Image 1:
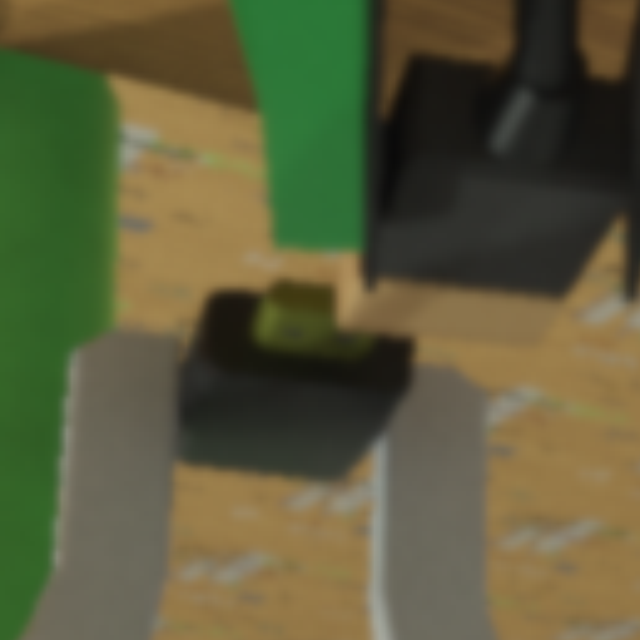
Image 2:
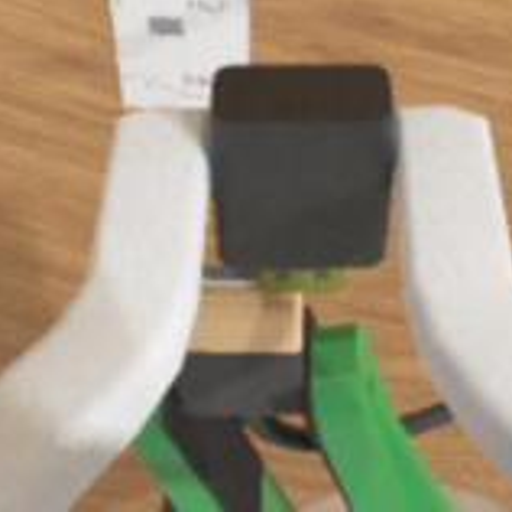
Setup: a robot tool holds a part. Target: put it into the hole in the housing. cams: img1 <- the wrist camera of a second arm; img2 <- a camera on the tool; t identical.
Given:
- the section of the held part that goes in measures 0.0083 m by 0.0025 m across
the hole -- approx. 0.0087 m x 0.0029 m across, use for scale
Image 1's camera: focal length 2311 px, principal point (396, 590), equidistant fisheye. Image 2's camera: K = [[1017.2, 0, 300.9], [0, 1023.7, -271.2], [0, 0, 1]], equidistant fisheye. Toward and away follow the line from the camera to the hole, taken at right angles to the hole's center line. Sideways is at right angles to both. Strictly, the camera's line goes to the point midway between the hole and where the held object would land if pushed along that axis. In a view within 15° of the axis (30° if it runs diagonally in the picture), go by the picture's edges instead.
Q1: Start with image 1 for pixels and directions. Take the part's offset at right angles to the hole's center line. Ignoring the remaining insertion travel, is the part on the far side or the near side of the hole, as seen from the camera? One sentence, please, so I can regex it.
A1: It is on the near side.
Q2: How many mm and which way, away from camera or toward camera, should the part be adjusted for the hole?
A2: 3.7 mm away from the camera.
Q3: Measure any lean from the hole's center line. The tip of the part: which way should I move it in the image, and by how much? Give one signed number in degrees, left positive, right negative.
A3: 1.7°
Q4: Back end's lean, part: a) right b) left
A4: b
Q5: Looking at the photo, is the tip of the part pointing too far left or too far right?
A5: It's pointing too far right.
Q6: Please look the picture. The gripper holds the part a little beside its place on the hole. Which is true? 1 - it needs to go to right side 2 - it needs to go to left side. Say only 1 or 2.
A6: 1
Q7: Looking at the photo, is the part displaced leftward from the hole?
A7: Yes
